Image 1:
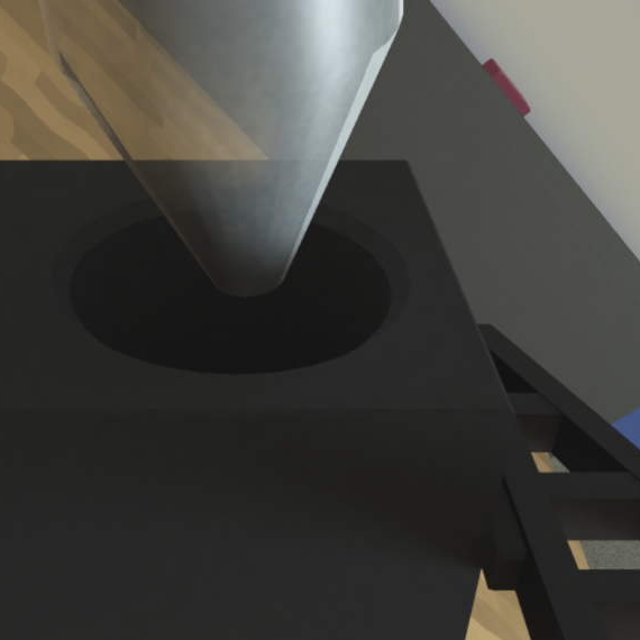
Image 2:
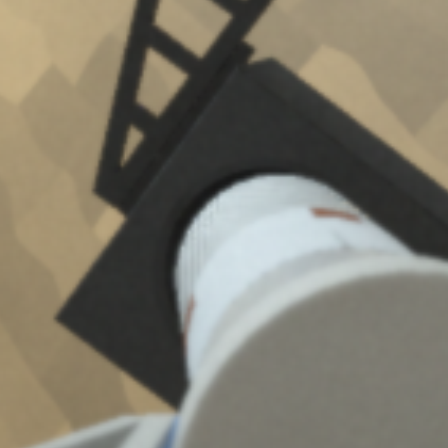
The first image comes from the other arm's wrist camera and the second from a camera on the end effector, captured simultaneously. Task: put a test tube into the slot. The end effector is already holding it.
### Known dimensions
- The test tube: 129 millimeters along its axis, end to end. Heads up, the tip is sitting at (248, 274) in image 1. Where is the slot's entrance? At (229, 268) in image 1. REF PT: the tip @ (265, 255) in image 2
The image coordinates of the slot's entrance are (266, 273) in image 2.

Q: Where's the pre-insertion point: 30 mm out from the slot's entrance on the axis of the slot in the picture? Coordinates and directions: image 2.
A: (248, 308)
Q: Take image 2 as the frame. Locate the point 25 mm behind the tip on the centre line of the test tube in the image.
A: (280, 280)
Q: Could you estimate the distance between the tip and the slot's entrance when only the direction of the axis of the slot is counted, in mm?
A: 0.6 mm
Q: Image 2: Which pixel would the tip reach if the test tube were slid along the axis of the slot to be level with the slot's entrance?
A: (266, 254)
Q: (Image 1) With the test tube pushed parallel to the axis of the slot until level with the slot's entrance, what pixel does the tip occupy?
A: (248, 280)
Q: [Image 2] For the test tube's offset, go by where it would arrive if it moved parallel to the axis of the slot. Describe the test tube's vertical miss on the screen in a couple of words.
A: Too far up
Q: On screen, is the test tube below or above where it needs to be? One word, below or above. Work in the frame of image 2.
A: above
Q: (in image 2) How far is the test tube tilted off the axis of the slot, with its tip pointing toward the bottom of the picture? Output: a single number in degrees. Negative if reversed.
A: 0
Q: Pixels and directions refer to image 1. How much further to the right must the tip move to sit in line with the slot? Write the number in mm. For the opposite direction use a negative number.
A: -1.7
